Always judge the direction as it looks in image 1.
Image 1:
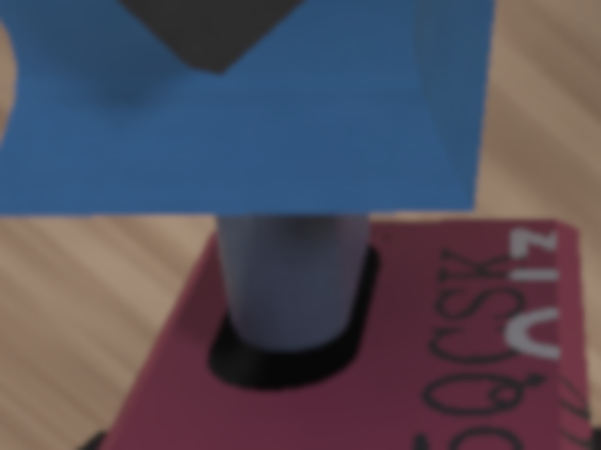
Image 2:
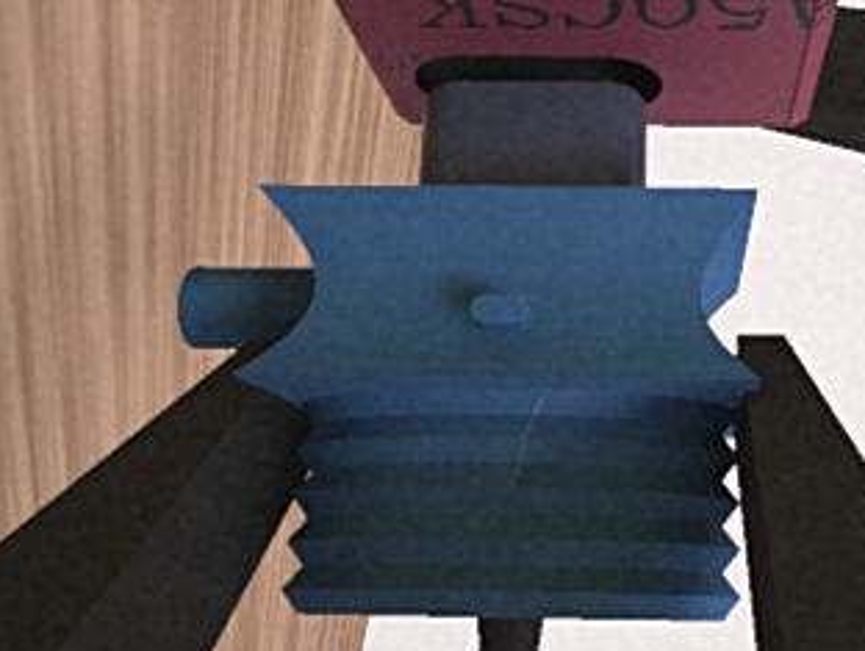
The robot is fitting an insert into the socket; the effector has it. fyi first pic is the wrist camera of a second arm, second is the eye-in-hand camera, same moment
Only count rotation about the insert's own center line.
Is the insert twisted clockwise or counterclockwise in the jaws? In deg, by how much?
0 degrees
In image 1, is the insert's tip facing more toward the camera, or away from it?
away
